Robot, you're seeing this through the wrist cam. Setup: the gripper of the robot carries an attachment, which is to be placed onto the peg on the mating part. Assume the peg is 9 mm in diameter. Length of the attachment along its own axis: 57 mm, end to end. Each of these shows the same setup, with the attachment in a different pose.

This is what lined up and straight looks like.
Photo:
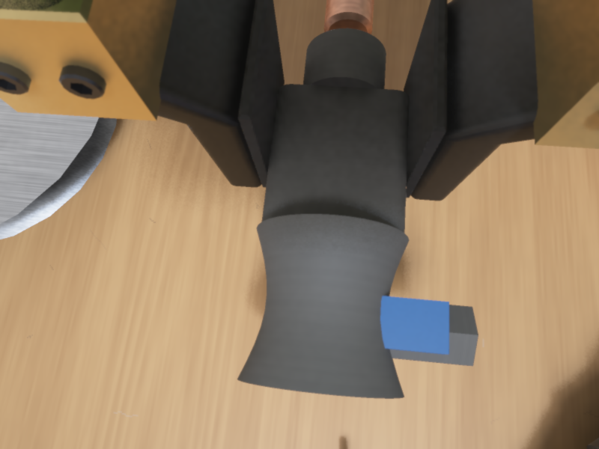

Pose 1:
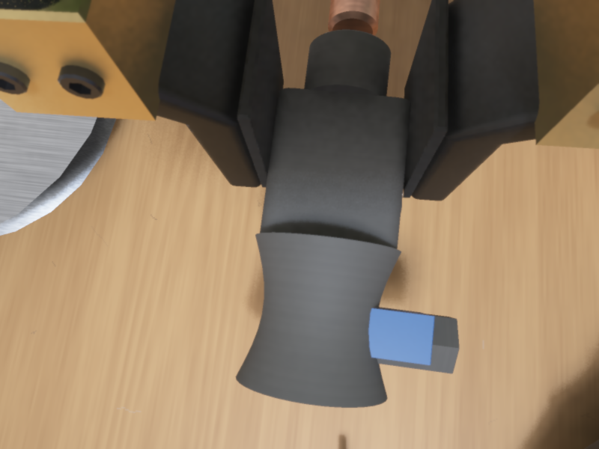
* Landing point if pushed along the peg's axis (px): (351,32)
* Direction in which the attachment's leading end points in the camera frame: [0.12, -0.98, 0.13]

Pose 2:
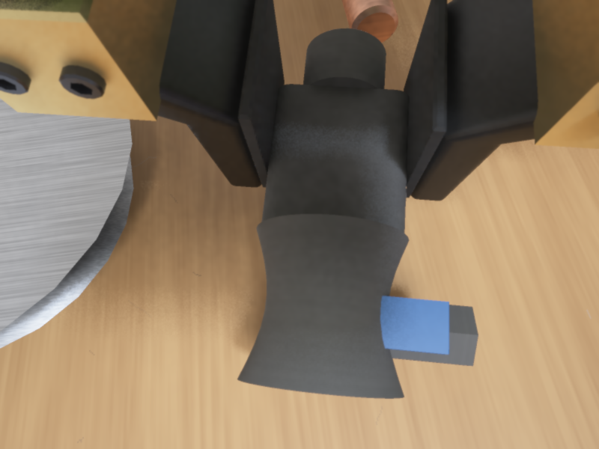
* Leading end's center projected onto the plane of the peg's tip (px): (341,36)
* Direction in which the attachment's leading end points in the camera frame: [0.10, -0.96, 0.27]

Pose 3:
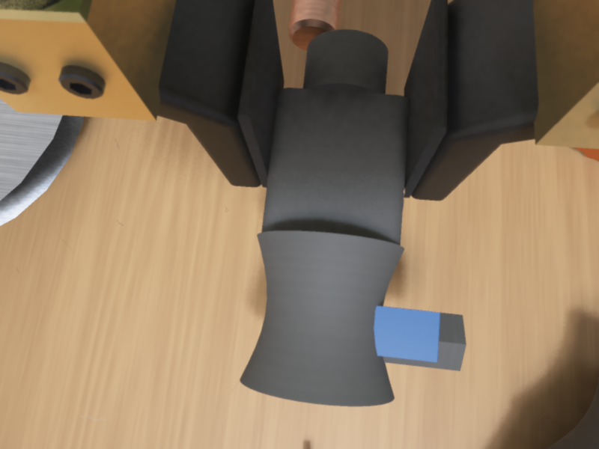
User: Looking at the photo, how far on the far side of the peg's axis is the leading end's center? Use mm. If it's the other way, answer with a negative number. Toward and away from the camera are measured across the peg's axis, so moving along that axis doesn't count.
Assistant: 0
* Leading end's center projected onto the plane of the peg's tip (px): (348,42)
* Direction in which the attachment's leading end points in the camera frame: [0.10, -0.98, 0.16]

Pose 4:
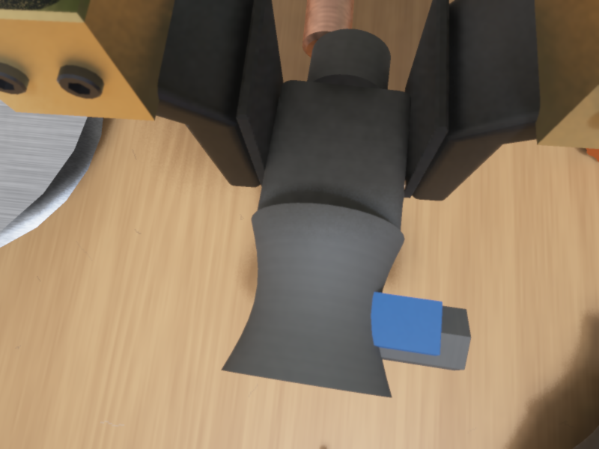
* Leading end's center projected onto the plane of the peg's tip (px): (351,52)
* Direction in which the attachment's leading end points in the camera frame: [0.15, -0.93, 0.32]

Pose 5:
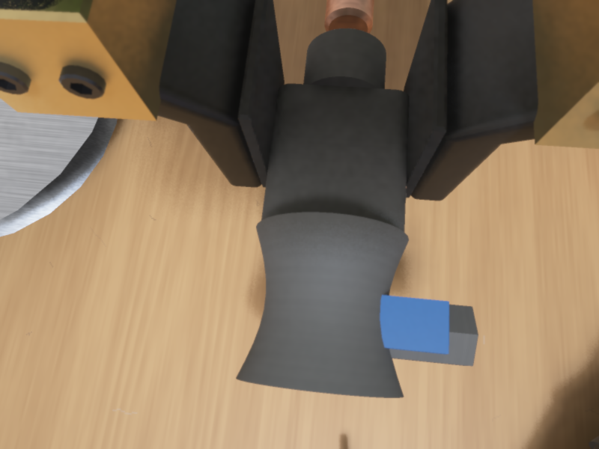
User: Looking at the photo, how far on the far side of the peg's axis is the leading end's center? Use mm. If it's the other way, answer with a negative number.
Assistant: 0
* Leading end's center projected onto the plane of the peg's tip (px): (348,29)
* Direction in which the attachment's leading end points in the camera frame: [0.10, -0.95, 0.28]

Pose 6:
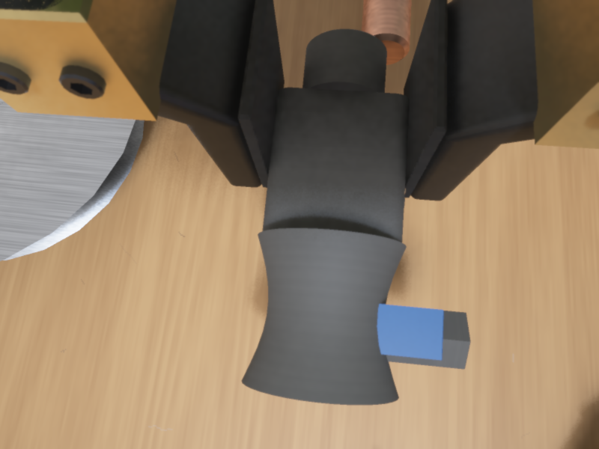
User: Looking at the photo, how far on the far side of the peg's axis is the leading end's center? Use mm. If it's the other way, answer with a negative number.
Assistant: -3
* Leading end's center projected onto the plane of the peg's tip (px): (347,43)
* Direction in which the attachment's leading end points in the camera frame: [0.09, -0.98, 0.18]

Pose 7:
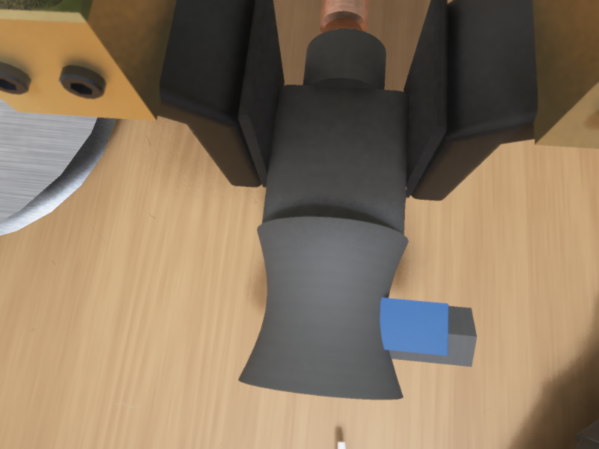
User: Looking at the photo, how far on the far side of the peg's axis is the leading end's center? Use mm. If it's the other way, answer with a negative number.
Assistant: -1
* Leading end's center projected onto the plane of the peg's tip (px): (348,27)
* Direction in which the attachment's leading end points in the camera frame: [0.09, -0.96, 0.26]
